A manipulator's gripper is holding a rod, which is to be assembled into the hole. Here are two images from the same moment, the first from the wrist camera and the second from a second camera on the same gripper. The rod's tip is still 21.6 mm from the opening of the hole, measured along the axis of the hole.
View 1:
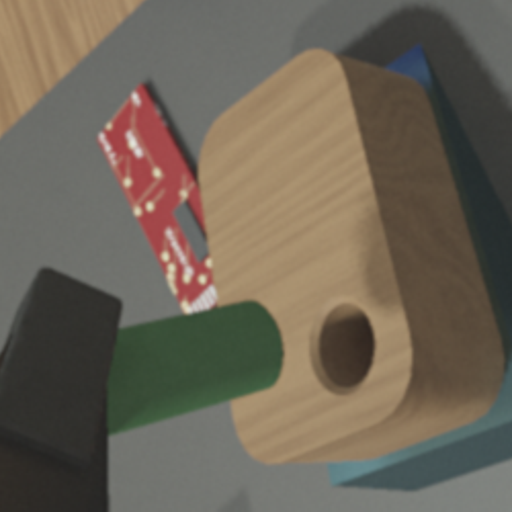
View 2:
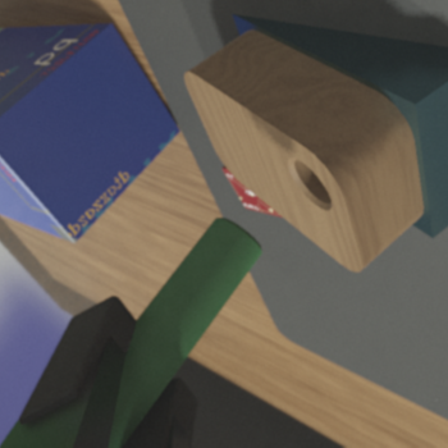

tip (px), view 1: (260, 343)
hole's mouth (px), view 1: (341, 344)
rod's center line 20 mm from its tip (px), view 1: (143, 373)
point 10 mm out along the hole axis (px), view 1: (296, 341)
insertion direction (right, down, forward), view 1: [0.76, 0.24, 0.60]
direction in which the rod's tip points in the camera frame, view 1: [0.79, 0.00, 0.61]
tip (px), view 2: (240, 233)
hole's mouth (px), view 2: (309, 184)
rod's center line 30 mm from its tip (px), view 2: (153, 349)
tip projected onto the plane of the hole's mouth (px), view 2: (311, 176)
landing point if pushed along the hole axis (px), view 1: (362, 349)

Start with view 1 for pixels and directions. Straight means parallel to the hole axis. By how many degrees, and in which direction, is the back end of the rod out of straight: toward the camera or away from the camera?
3.3°, away from the camera

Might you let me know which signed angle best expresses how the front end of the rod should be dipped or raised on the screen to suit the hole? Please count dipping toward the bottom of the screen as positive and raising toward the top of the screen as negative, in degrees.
+13.8°

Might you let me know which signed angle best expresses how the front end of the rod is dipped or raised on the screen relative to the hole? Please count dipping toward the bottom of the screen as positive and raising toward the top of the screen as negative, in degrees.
-13.8°

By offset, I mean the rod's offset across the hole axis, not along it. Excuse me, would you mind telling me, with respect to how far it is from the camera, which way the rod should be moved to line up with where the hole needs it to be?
Farther from the camera

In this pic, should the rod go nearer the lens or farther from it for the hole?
Farther
